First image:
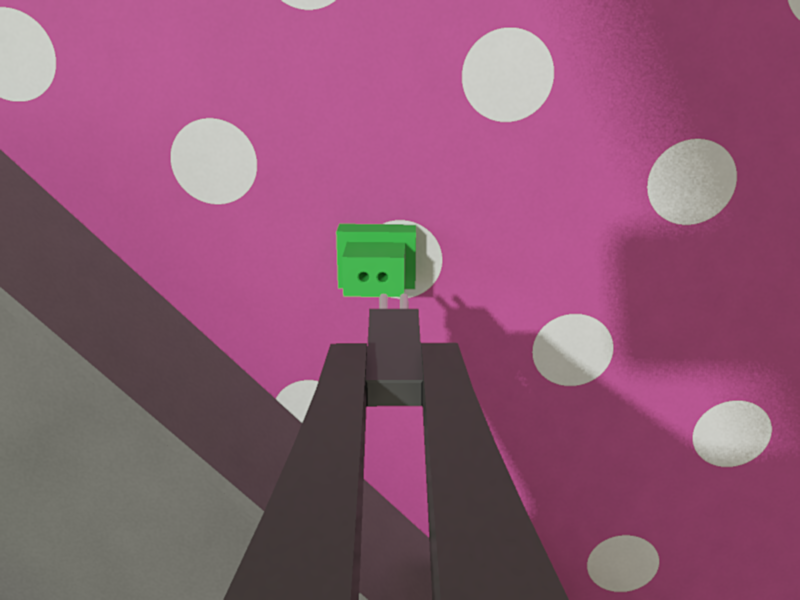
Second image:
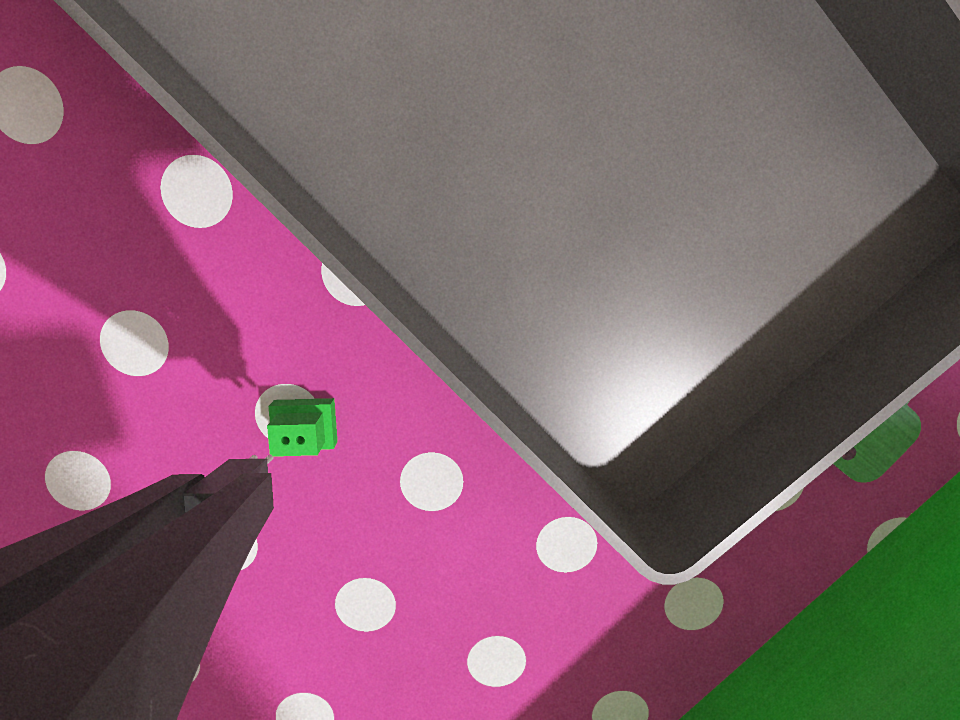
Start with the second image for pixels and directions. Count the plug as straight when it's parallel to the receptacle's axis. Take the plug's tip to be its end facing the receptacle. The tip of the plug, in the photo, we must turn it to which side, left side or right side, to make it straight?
left

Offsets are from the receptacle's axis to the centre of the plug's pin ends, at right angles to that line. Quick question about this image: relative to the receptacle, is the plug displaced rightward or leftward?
It's displaced leftward.

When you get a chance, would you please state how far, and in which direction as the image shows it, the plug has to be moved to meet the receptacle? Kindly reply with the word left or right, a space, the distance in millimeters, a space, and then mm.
right 4.2 mm

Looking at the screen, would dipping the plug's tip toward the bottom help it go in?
No
